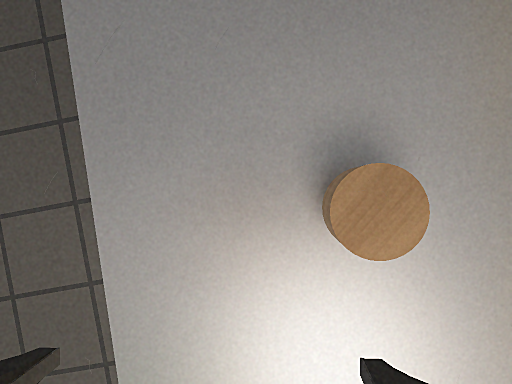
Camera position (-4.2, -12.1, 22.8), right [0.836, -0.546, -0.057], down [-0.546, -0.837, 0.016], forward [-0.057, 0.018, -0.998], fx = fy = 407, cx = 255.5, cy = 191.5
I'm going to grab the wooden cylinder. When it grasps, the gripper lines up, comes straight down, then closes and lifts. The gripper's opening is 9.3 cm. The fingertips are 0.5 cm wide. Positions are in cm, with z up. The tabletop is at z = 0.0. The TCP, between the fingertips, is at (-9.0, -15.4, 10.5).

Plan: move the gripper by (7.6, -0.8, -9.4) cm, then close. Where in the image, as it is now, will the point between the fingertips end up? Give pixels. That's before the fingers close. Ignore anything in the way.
(367, 222)

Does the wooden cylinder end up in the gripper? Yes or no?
Yes

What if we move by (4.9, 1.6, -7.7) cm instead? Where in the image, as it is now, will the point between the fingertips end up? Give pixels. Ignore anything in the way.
(299, 213)

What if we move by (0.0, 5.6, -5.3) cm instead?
(158, 201)

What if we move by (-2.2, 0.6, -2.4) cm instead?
(160, 349)

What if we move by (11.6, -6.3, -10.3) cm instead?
(480, 265)
